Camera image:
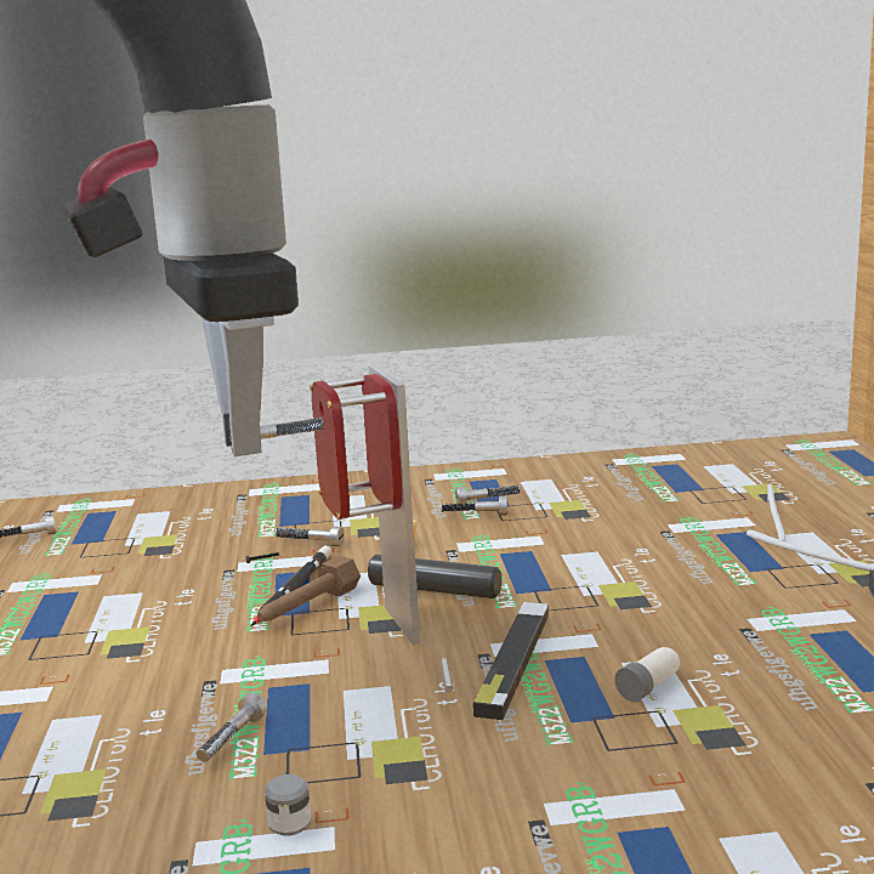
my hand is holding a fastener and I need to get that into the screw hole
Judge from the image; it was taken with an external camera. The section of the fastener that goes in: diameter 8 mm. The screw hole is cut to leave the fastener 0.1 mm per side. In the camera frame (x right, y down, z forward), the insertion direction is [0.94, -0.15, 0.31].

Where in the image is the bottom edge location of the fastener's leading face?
(323, 430)
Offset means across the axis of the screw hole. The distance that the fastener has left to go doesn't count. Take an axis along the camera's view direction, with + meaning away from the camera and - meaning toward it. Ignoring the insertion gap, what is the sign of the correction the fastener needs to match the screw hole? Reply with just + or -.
+
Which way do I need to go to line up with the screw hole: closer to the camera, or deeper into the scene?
Deeper into the scene.
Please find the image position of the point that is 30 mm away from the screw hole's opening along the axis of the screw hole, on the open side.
(272, 416)
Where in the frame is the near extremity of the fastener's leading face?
(323, 423)
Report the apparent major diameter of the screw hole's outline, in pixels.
14 px
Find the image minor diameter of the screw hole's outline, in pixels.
3 px
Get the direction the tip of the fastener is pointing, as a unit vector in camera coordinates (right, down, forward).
[0.95, -0.15, 0.29]
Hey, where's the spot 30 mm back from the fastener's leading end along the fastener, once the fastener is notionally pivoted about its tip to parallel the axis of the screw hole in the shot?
(272, 430)
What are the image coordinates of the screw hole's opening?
(321, 409)
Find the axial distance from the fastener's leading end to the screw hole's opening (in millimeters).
3.2 mm
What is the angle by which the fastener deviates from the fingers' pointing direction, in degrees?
90.8°
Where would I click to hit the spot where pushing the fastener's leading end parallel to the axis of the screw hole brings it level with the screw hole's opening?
(327, 422)
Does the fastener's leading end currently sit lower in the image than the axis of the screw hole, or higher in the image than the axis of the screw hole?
Lower
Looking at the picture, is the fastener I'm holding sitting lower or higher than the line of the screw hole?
lower
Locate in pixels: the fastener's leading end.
(322, 423)
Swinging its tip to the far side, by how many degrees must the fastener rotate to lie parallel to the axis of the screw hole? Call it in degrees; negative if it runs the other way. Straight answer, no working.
1.4
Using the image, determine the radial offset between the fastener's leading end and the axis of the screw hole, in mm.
13.8 mm
